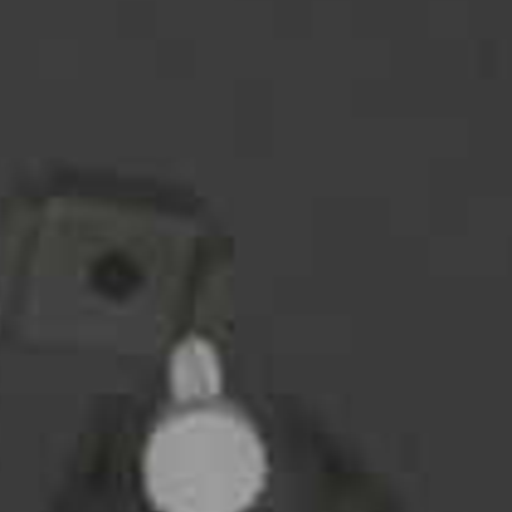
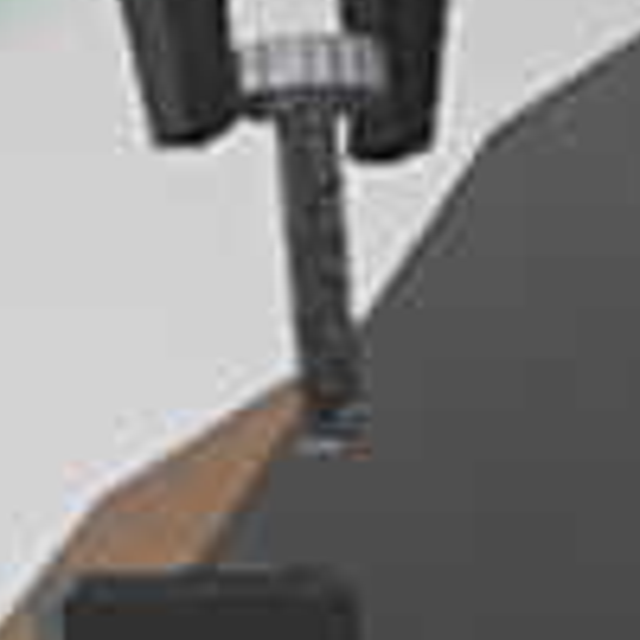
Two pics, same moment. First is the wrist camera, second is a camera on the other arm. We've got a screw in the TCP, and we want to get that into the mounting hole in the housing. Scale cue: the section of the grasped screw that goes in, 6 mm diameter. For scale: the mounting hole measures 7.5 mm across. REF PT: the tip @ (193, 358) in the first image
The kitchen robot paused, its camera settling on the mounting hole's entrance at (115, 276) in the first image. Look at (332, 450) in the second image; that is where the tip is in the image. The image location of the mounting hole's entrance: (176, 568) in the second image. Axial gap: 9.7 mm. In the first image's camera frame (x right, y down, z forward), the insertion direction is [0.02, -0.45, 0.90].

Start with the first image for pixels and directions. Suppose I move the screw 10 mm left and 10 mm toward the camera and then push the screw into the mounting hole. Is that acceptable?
Not yet. Tilt the screw's back end 2° right, pivoting on its tip. Then make that move, and guide it straight in.
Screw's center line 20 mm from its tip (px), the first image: (199, 417)
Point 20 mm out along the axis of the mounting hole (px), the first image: (117, 322)
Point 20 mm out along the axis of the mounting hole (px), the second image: (168, 339)
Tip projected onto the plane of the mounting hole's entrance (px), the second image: (335, 565)
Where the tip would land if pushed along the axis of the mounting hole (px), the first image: (189, 335)
